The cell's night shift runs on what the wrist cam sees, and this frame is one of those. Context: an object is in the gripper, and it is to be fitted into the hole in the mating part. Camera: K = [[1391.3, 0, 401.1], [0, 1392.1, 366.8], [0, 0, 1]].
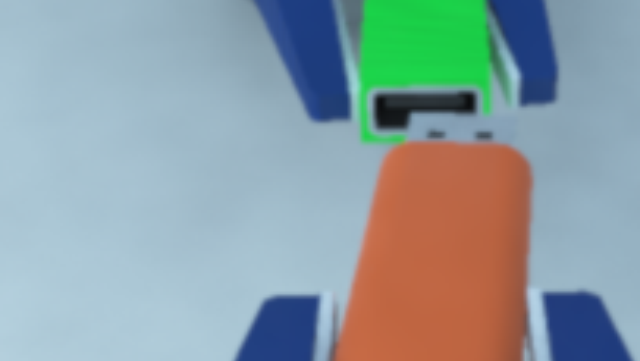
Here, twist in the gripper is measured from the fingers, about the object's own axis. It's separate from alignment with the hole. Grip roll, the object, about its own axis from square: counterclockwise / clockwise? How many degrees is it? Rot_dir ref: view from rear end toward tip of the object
0°
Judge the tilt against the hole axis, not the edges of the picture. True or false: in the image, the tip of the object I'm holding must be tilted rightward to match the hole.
False
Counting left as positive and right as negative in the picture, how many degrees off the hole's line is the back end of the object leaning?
5°
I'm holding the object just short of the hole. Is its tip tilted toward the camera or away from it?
Away from the camera.
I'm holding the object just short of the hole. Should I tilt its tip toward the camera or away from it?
Toward the camera.
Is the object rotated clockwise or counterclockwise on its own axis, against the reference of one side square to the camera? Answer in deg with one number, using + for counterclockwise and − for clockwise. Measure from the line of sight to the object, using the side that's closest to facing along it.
7
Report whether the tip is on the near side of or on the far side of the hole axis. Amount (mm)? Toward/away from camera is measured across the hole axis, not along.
2.9 mm to the near side
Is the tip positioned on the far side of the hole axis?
No
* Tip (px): (463, 131)
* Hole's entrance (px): (425, 111)
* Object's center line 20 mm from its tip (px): (450, 217)
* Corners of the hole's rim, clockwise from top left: (373, 92), (477, 91), (476, 129), (374, 130)
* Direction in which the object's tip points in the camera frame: [0.10, -0.58, 0.81]
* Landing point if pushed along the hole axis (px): (461, 88)
